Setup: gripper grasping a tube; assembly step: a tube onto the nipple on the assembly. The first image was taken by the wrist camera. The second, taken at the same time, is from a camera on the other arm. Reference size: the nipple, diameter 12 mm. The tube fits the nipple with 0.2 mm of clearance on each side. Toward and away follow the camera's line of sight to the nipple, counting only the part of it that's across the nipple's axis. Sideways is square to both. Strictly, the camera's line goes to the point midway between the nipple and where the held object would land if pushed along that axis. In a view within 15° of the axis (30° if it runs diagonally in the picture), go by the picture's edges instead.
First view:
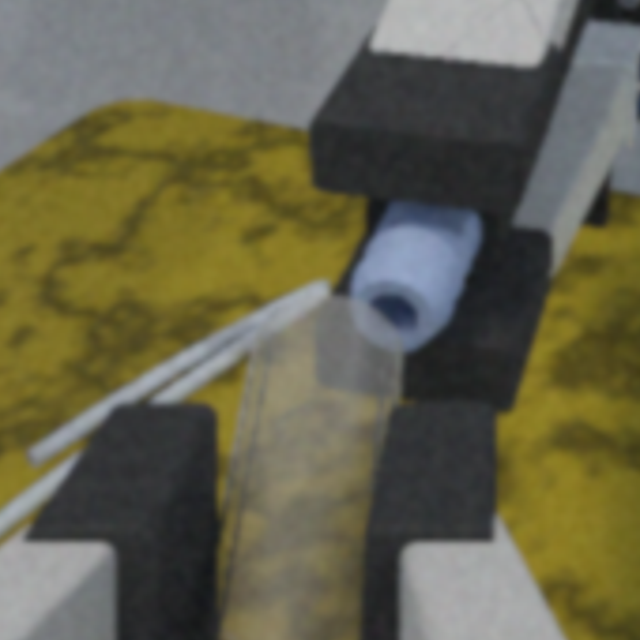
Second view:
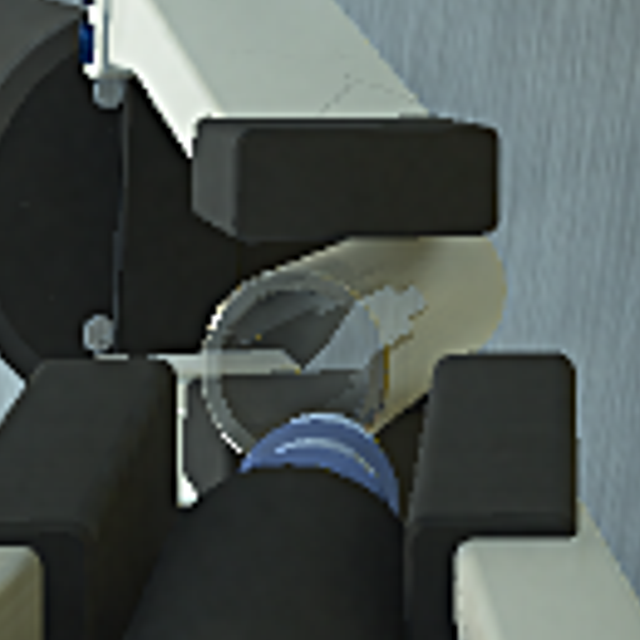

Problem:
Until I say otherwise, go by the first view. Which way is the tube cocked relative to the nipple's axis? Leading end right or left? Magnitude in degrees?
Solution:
14° left
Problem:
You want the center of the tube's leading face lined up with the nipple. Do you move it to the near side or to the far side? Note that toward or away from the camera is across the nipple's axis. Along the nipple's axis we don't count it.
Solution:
Far side
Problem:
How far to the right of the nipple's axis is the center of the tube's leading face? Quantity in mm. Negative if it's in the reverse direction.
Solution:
-4.7
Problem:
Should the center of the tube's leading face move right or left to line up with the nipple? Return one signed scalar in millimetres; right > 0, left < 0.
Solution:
4.7
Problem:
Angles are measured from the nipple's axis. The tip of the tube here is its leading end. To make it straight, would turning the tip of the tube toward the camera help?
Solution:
No
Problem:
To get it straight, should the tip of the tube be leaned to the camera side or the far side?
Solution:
Lean it 4° to the far side.
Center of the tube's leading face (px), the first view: (328, 348)
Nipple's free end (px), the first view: (392, 316)
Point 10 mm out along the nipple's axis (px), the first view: (367, 370)
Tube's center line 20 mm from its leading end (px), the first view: (307, 504)
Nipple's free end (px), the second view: (322, 475)
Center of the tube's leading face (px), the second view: (293, 369)
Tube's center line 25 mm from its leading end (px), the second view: (370, 324)
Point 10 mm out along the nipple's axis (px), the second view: (337, 423)
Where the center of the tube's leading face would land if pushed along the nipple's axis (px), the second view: (272, 428)
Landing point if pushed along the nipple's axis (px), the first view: (361, 284)
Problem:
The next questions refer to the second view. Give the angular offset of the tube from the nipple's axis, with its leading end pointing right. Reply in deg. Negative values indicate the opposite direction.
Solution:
-12
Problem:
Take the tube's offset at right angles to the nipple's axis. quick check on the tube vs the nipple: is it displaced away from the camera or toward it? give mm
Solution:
toward the camera, 2.3 mm
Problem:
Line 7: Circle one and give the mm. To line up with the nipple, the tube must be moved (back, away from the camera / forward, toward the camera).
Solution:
Back, away from the camera, 2.3 mm
